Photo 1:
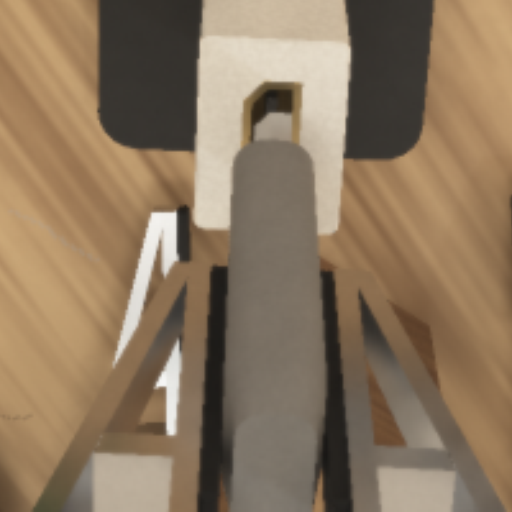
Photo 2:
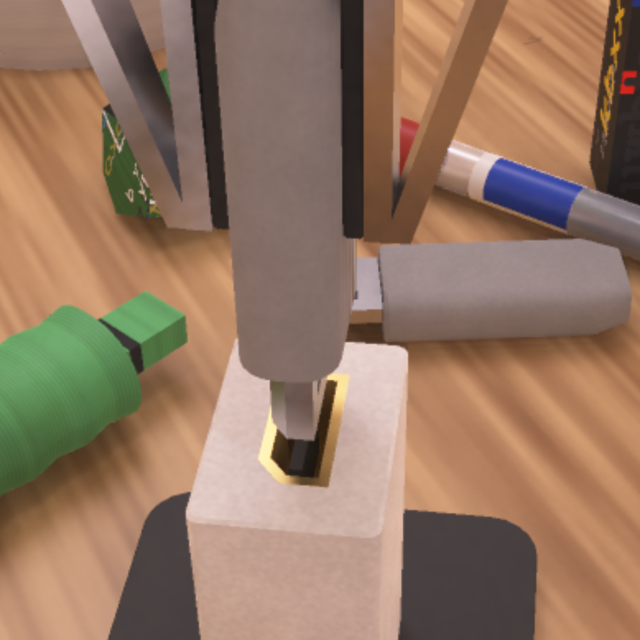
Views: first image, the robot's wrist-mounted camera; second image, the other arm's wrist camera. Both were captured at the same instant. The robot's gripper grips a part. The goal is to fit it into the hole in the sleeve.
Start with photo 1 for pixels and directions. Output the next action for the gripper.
It's lined up and straight, so guide it straight in.
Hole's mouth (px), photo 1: (270, 139)
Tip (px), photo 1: (270, 160)
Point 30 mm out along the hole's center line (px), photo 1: (271, 299)
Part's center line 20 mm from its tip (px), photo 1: (271, 265)
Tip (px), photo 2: (302, 393)
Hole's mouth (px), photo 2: (303, 426)
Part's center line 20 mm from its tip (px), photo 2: (295, 229)
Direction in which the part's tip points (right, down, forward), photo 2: [0.00, 0.73, 0.68]
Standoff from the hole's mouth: 4.6 mm
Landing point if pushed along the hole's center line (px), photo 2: (303, 426)
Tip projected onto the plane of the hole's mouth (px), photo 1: (270, 139)
